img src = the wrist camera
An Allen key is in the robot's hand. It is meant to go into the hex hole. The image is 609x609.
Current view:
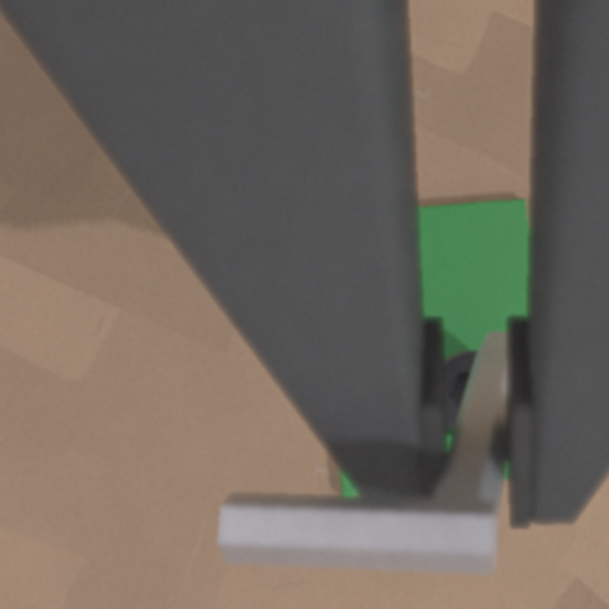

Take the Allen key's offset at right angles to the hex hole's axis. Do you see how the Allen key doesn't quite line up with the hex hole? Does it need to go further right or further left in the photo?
It needs to go further left.
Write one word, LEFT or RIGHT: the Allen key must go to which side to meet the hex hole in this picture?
LEFT
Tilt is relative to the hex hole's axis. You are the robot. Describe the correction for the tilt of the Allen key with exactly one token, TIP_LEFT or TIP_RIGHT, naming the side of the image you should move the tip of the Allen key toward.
TIP_LEFT
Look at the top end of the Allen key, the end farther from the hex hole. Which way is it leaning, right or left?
Left
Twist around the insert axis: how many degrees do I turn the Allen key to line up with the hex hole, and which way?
5.7°, counterclockwise
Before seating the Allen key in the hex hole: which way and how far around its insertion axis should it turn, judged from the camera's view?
counterclockwise 5.7°
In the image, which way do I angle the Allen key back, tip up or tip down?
Tip down
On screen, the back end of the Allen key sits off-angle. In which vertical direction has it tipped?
Down
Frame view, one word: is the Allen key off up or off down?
up
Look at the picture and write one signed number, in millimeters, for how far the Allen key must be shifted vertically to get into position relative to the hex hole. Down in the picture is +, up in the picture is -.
+5 mm
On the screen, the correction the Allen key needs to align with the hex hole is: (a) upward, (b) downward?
(b) downward
